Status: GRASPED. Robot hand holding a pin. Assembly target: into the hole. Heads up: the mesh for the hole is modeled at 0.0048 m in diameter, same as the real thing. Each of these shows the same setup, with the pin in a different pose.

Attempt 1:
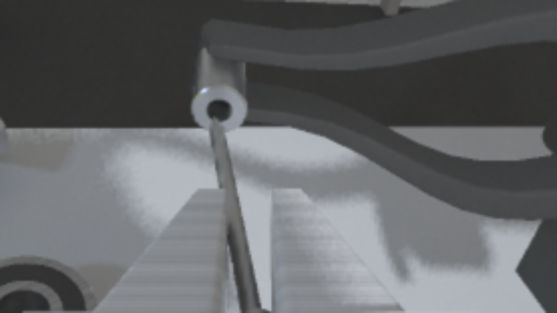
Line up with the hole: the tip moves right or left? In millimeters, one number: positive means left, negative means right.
-0.9
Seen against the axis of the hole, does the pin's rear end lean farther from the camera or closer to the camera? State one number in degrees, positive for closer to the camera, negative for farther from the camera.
0.3
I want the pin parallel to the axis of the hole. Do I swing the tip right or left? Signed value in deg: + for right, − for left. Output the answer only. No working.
6.4

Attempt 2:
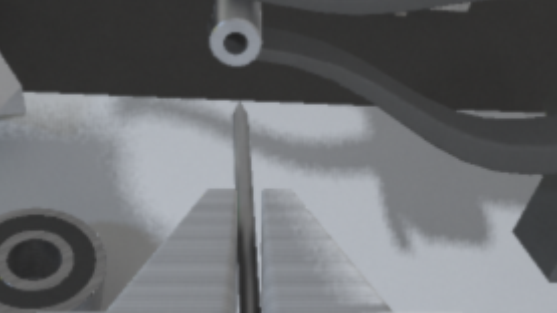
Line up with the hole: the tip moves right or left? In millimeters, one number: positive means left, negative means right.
1.0
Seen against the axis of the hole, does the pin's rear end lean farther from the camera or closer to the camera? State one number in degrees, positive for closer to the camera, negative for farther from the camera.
-5.2
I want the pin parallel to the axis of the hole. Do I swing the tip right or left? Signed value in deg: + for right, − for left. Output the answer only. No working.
2.4

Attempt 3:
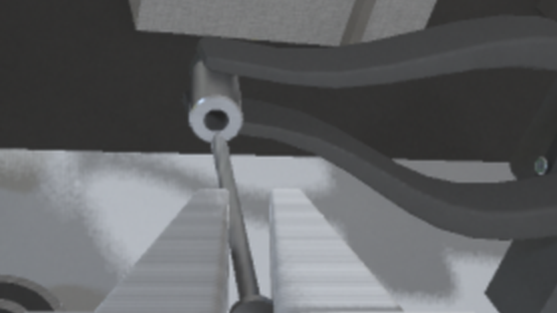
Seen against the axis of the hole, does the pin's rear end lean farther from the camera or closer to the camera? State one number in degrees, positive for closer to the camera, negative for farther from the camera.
2.8
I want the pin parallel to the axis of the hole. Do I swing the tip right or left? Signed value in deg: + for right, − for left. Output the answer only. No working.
3.6
